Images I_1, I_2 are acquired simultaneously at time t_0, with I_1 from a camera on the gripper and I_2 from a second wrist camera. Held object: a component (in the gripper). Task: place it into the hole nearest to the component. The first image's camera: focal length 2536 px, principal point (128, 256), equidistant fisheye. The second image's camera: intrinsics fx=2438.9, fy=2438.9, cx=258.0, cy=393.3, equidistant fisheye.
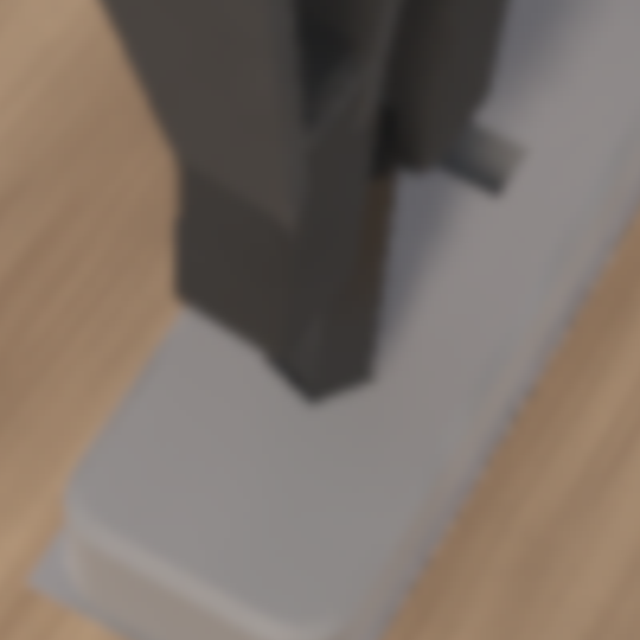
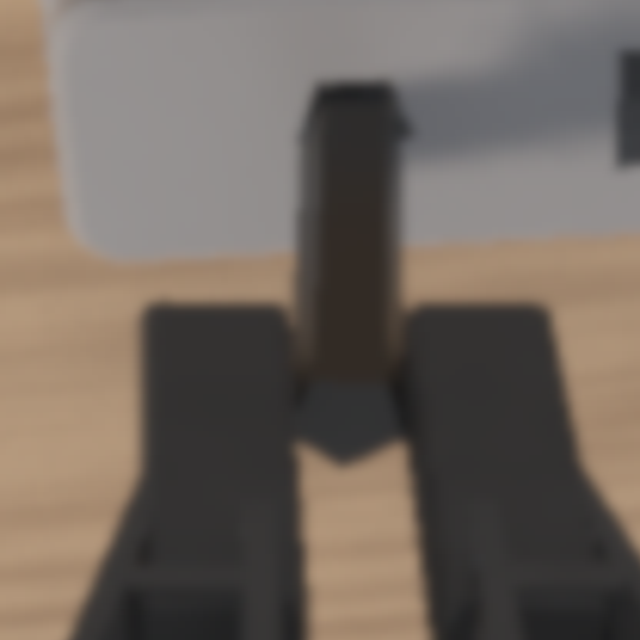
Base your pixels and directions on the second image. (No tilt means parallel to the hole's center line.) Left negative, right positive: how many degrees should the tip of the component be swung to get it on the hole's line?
-4°
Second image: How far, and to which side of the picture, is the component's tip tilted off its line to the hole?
4° to the right
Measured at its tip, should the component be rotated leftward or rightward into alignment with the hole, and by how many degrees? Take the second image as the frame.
Leftward, 4°
